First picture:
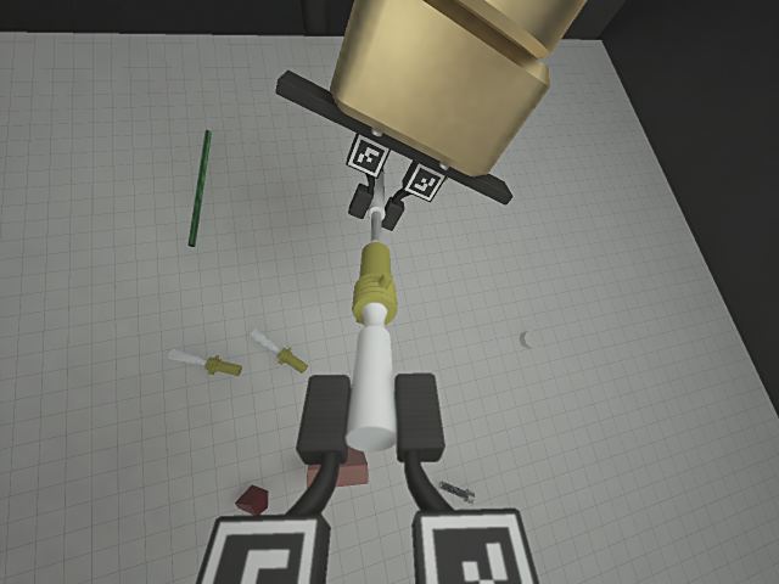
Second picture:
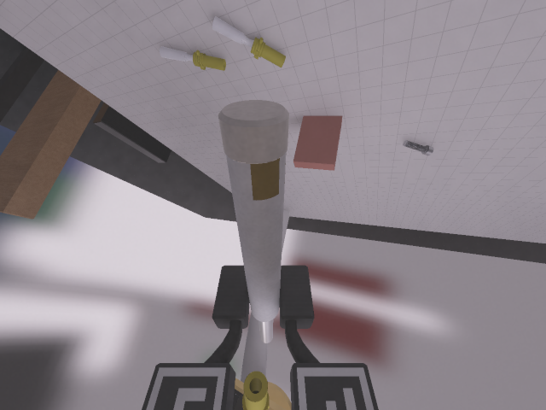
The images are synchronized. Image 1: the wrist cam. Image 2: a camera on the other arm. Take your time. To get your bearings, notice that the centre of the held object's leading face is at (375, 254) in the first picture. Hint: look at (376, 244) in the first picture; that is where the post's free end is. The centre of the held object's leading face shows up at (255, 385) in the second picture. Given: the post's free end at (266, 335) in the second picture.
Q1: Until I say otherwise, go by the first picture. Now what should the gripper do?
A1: Tilt the held object's back end 6° away from the camera, pivoting on its leading end. Shift the held object 13 mm away from the camera. Then slide it straight on.
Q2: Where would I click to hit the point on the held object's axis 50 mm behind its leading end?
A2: (373, 355)
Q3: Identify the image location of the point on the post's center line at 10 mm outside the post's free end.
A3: (375, 257)
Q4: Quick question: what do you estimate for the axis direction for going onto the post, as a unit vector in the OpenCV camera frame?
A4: [-0.02, -0.70, 0.72]
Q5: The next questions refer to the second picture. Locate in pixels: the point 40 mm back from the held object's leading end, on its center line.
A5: (255, 408)
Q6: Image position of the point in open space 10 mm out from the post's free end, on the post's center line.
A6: (267, 343)
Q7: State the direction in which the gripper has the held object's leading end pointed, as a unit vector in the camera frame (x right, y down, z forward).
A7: [0.05, -0.81, -0.58]
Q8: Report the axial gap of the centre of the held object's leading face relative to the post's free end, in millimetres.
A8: 25 mm
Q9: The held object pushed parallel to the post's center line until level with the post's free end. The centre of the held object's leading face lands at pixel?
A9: (252, 372)
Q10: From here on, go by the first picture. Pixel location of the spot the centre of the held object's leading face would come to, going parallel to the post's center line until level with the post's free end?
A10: (376, 219)
